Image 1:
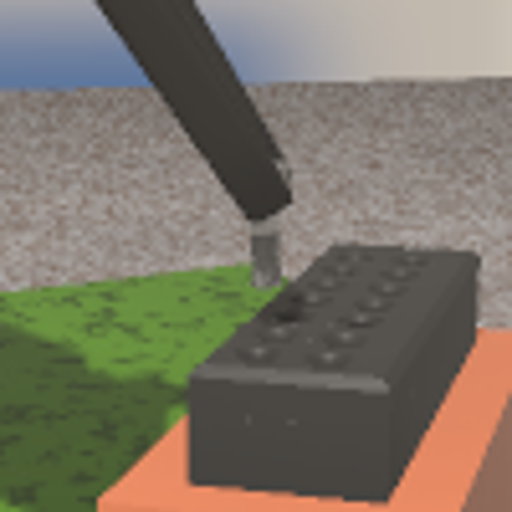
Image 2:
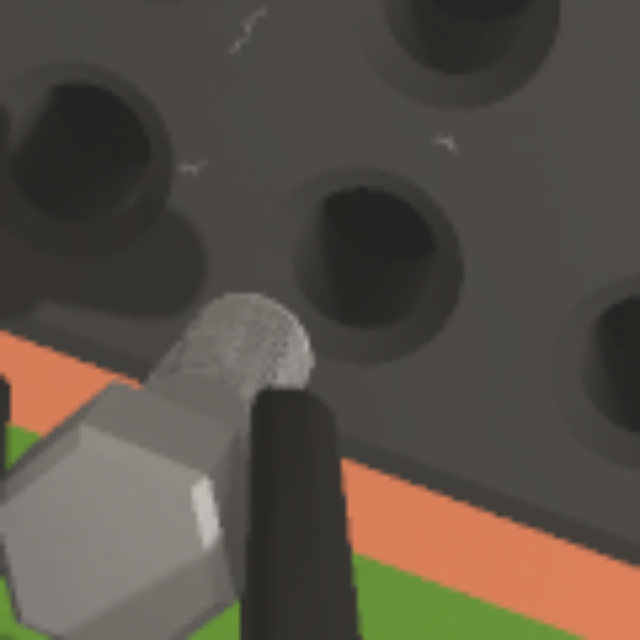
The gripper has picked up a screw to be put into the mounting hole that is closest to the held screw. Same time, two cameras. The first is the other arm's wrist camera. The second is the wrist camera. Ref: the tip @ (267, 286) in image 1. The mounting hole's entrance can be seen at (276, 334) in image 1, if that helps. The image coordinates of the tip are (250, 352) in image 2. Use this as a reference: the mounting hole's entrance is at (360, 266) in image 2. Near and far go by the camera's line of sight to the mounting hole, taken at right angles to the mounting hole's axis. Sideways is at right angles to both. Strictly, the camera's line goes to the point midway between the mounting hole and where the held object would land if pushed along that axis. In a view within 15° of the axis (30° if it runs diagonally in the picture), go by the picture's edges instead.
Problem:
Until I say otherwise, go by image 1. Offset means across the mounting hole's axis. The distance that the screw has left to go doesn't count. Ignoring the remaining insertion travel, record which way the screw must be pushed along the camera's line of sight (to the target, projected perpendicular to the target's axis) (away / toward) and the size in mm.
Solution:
Toward, 3.7 mm
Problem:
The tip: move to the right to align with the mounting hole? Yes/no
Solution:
Yes
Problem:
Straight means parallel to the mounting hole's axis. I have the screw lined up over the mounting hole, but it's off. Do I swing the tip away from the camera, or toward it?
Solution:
Away from the camera.
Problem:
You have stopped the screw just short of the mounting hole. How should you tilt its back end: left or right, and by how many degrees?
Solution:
Right, 3°
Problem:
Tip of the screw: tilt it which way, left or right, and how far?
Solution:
3° to the left
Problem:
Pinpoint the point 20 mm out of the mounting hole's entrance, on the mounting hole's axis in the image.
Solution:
(277, 230)
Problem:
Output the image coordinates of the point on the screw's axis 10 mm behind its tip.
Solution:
(264, 234)
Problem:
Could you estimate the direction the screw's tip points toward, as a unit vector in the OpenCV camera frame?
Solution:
[0.05, 0.98, 0.22]
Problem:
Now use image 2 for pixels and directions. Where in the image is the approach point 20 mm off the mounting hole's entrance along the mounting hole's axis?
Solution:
(298, 403)
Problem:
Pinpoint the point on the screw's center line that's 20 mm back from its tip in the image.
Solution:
(128, 524)
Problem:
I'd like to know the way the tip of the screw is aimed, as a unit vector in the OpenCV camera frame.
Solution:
[0.28, -0.34, 0.90]
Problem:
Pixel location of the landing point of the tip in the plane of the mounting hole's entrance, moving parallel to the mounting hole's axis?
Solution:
(278, 296)
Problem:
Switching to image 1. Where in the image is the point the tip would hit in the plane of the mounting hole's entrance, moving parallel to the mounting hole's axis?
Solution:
(266, 329)
